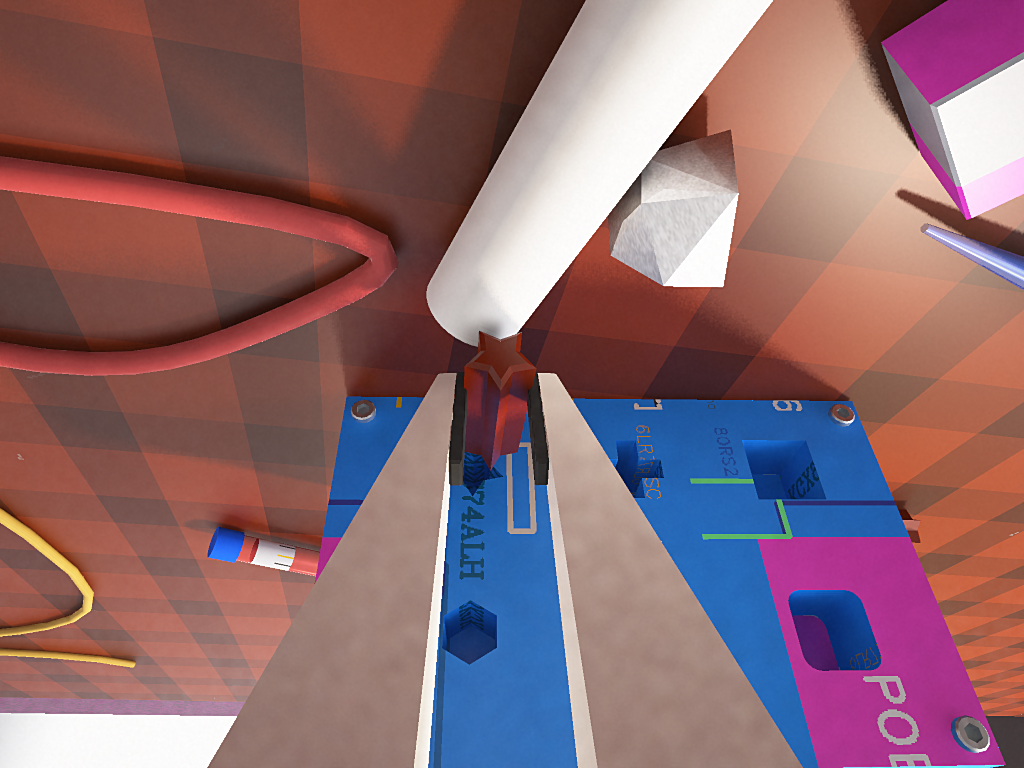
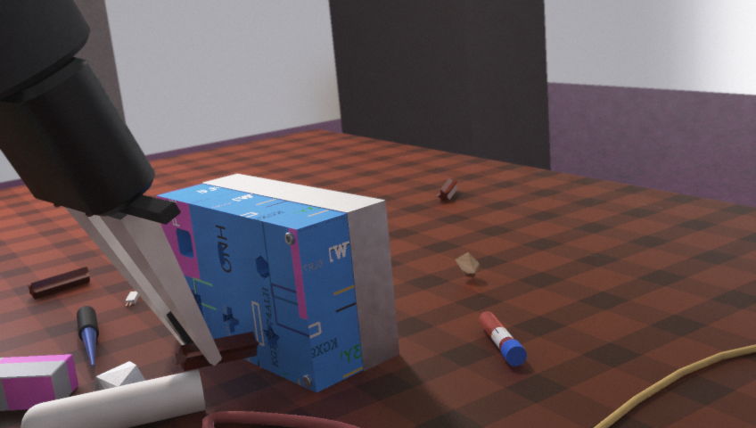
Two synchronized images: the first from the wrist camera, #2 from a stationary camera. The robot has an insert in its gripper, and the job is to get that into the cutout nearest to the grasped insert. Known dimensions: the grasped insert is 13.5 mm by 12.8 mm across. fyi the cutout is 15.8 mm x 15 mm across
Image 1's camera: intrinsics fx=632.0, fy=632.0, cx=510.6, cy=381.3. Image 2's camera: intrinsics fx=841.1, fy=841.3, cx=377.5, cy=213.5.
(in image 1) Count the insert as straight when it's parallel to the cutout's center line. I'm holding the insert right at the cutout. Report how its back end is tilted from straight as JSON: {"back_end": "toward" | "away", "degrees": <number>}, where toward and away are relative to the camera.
{"back_end": "toward", "degrees": 10}
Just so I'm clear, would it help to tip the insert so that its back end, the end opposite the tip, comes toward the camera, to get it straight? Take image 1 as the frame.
No
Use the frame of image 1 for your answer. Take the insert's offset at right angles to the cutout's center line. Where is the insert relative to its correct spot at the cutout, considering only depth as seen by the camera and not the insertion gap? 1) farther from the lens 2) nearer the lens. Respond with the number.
1
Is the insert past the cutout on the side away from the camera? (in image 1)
Yes
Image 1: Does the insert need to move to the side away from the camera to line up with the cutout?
No
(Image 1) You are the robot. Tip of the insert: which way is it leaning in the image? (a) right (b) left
b
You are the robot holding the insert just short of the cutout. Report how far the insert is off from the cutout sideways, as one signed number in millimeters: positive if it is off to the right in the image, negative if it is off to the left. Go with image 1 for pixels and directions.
+4.4 mm
